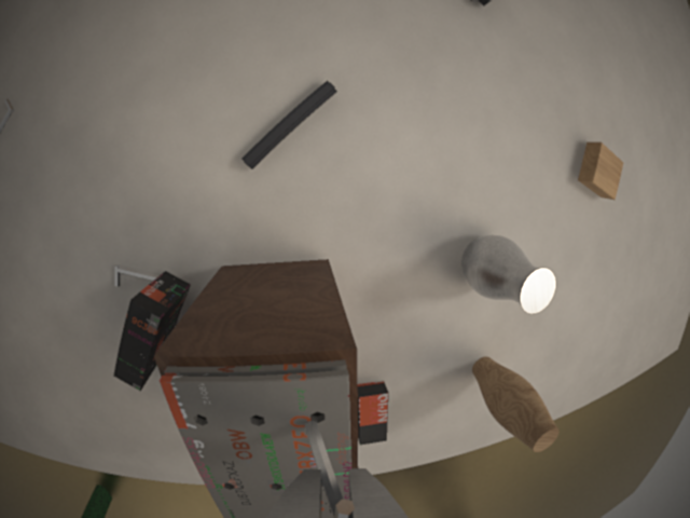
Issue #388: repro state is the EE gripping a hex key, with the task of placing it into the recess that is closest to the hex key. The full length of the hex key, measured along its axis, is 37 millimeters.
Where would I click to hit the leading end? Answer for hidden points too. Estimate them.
[310, 423]
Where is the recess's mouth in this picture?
[317, 417]
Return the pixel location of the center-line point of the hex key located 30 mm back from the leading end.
[337, 506]
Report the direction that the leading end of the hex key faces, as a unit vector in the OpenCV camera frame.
[-0.31, -0.45, 0.84]
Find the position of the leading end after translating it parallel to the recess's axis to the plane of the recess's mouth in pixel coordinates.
[310, 422]
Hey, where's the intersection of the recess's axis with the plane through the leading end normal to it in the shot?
[317, 418]
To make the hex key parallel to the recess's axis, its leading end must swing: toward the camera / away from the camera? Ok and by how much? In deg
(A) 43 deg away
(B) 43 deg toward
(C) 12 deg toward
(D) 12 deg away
D
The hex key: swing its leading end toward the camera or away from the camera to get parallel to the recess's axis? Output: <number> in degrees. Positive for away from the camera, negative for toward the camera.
12
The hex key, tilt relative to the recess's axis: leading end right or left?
left
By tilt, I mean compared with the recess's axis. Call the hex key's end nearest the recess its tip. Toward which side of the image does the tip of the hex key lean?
Left
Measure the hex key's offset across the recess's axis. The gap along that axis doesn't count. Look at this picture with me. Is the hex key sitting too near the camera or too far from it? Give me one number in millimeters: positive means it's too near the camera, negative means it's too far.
-2 mm
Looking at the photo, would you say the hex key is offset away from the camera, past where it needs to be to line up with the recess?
Yes
